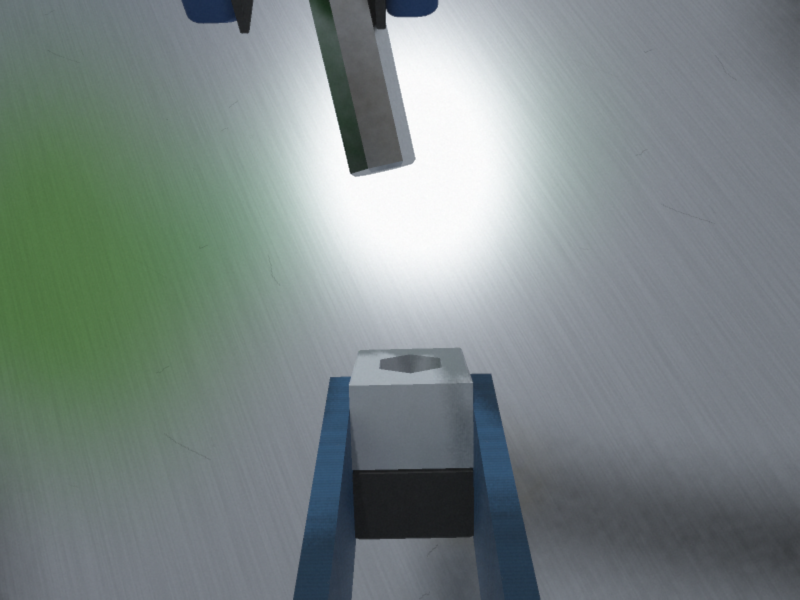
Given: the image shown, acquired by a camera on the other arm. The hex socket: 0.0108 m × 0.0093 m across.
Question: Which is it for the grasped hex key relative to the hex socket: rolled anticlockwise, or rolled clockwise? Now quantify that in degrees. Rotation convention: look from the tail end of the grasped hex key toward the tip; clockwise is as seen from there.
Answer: Clockwise, 23 degrees

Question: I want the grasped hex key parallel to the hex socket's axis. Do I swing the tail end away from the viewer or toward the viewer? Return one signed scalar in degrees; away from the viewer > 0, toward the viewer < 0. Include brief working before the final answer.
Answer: If it were straight, the grasped hex key would be seen about 91° from end-on
It's seen about 92° from end-on
Its tail end leans 92 - 91 = 1° away from the viewer, so its tip points toward the viewer
Final answer: -1

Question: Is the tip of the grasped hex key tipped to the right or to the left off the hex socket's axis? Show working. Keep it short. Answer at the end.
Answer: Tip at (384, 170)
20 mm back along its center line: (351, 29)
If it were straight, that would be at (379, 25)
The difference has a component of 28.0 px to the left
At about 7.14 px/mm, that's 28.0 / 7.14 = 3.9 mm
Its tail end leans asin(3.9 / 20) = 11° that way, so its tip points to the right
Final answer: Right

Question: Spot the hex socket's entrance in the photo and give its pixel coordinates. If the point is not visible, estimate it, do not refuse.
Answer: (410, 363)

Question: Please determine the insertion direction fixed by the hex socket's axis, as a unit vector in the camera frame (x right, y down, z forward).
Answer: [0.03, 0.98, 0.18]

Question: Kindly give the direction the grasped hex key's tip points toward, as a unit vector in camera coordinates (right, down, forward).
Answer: [0.22, 0.96, 0.15]

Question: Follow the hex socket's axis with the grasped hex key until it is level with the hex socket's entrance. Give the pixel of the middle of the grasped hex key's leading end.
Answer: (389, 363)
